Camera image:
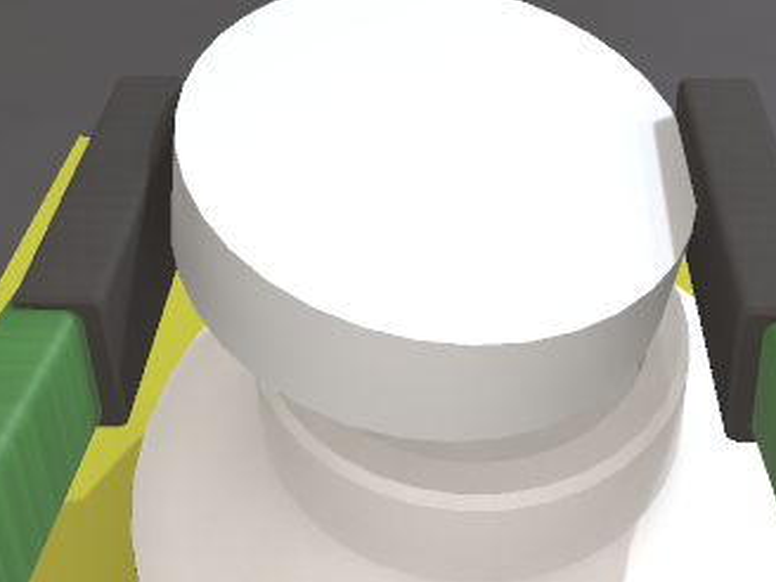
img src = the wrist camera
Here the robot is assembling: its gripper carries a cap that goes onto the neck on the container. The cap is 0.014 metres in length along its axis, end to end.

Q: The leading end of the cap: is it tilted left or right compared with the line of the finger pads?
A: Left
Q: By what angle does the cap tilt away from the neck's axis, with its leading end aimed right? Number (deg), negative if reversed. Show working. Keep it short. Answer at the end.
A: Leading end at (421, 217)
10 mm back along its center line: (433, 152)
If it were straight, that would be at (420, 147)
The difference has a component of 13.2 px right
At about 8.92 px/mm, that's 13.2 / 8.92 = 1.5 mm
Its tail end leans asin(1.5 / 10) = 9° that way, so its leading end points left
=> -9
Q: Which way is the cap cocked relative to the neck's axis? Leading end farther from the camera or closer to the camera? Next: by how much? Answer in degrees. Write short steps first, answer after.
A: If it were straight, the cap would be seen about 49° from end-on
It's seen about 45° from end-on
Its tail end leans 49 - 45 = 4° closer to the camera, so its leading end points farther from the camera
=> 4° farther
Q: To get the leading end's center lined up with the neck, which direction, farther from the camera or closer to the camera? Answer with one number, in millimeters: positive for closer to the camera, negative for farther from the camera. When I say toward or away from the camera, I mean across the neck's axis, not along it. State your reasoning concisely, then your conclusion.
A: Leading end at (421, 217), neck at (468, 305)
Gap along the axis ≈ 11.1 mm
Pushed straight on, it lands at (422, 289)
Its miss has a component of 15.0 px farther from the camera
Scale that way ≈ 6.33 px/mm
Offset = 15.0 / 6.33 = 2.4 mm
=> 2.4
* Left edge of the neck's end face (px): (261, 303)
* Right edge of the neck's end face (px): (677, 307)
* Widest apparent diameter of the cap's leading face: 500 px
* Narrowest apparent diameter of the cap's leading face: 371 px
